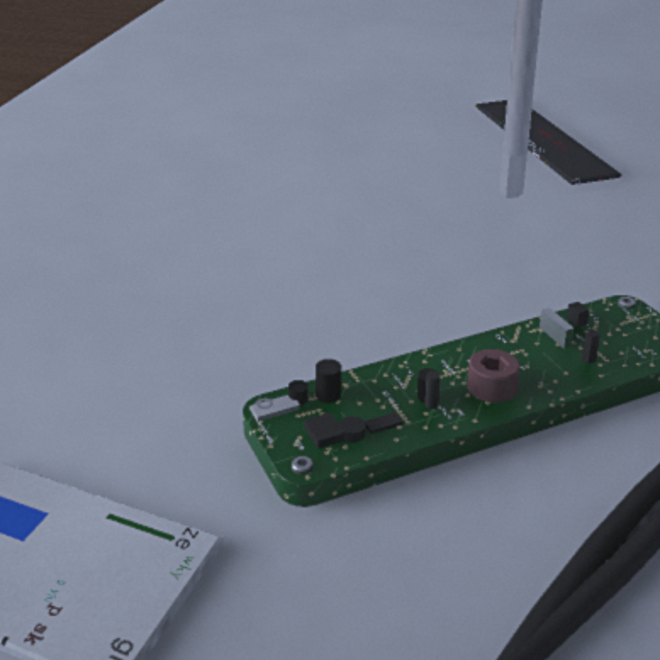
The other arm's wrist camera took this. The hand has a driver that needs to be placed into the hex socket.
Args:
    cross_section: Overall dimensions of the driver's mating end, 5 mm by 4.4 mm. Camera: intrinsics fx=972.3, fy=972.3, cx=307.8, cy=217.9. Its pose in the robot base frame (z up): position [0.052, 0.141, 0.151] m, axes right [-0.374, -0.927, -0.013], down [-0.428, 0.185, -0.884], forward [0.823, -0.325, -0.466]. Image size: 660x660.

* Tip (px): (511, 193)
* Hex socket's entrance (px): (494, 362)
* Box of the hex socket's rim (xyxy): [482, 356, 506, 369]
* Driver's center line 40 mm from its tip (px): (528, 9)
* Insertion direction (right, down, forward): [0.01, 0.88, 0.47]
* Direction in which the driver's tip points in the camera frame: [0.01, 0.89, 0.46]
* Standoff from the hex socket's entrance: 44.2 mm
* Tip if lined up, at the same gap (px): (510, 194)
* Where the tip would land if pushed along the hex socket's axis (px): (495, 362)

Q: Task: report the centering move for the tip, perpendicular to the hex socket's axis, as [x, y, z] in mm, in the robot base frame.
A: [0.0, 0.2, 0.0]

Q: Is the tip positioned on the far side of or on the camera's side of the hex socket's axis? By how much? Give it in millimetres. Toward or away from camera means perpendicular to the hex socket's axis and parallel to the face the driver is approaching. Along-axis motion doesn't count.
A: Far side, 0.2 mm

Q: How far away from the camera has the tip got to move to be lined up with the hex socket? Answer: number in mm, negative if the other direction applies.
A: -0.2

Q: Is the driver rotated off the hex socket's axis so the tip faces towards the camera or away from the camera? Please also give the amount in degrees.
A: 0°

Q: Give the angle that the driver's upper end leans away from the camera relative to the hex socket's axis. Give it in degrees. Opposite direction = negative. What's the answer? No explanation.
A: 0

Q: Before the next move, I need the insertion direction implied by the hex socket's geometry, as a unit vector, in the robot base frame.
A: [0.00, 0.00, -1.00]

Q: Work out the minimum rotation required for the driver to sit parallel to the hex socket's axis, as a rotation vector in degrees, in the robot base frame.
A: [0, 0, 0]

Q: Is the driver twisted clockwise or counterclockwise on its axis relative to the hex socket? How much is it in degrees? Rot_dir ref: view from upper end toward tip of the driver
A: Unclear from this view: probably between 16° clockwise and 16° counterclockwise. I'd look again from closer, or from another side.
